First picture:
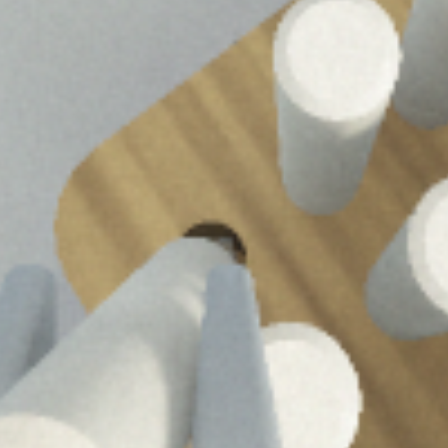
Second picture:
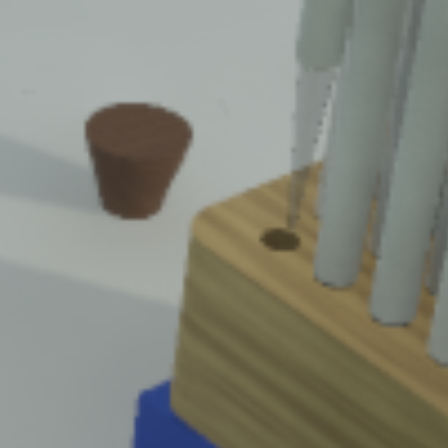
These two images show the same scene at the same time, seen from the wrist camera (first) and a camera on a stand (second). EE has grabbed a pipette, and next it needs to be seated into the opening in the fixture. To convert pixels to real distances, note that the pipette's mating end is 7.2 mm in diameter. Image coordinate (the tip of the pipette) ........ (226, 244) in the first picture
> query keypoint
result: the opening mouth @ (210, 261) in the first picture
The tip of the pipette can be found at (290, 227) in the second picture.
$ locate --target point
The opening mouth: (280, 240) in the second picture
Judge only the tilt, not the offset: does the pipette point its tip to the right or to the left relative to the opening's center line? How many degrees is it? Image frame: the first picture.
Right, 2°
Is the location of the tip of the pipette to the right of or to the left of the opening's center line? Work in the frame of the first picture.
Right
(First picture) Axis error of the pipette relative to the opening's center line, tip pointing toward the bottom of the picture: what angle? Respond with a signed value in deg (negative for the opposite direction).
-9
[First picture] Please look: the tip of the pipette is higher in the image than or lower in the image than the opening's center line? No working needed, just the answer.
Higher
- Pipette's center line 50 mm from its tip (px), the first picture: (183, 306)
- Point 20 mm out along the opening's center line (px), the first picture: (200, 248)
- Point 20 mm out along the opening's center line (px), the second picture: (294, 153)
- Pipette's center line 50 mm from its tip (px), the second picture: (323, 24)
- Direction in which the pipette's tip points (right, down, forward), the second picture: [0.02, 0.68, 0.73]
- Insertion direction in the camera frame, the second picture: [-0.01, 0.79, 0.62]
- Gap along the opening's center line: 2.0 mm
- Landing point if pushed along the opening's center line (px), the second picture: (289, 236)
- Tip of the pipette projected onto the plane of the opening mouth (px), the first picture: (227, 245)
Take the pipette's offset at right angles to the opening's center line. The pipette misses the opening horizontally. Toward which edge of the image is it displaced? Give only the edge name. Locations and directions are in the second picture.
right
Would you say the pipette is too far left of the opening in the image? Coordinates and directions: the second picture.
No
